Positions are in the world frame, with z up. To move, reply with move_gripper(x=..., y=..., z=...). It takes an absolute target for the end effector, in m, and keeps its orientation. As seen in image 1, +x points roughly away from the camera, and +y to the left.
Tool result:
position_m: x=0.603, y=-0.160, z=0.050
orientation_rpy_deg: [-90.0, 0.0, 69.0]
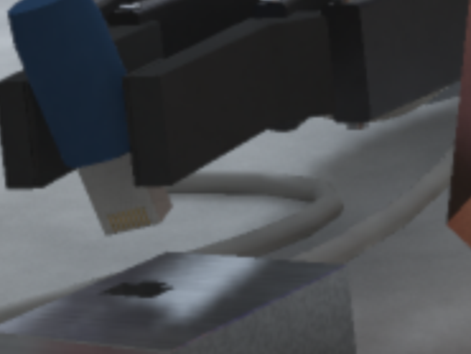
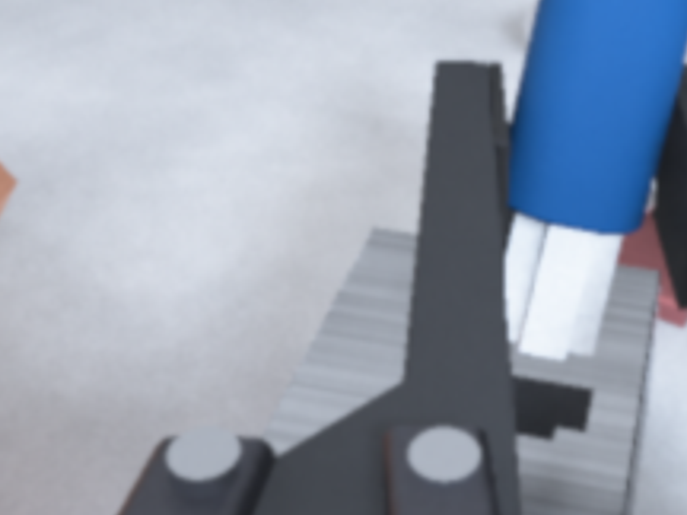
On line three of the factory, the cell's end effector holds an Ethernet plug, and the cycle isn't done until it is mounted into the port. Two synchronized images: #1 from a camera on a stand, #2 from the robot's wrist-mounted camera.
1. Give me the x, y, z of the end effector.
x=0.603, y=-0.160, z=0.050
